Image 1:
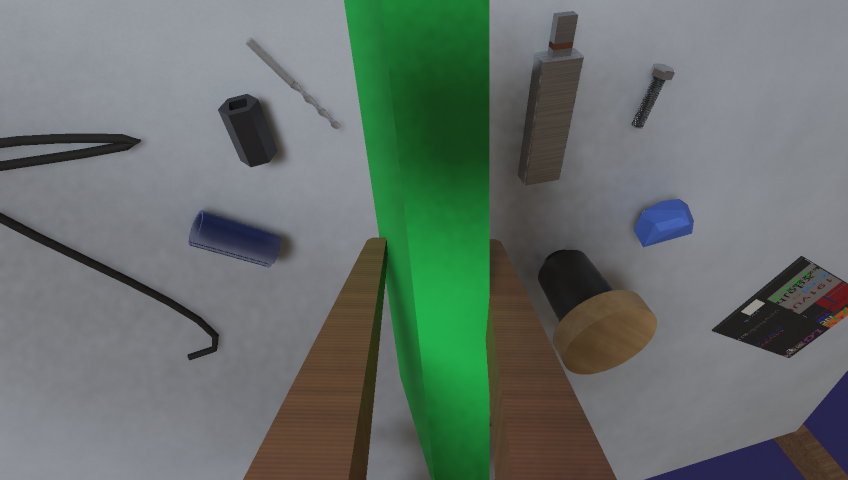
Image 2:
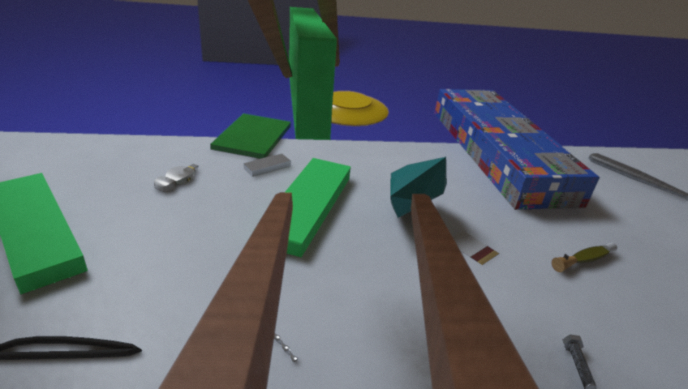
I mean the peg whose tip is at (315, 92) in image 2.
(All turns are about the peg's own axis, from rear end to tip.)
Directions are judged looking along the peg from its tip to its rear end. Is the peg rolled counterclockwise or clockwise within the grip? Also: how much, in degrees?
Clockwise, 17 degrees
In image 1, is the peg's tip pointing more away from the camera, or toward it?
Away
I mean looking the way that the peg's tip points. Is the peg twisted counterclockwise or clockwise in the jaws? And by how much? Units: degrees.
Counterclockwise, 17 degrees
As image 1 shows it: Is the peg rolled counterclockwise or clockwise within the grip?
Counterclockwise
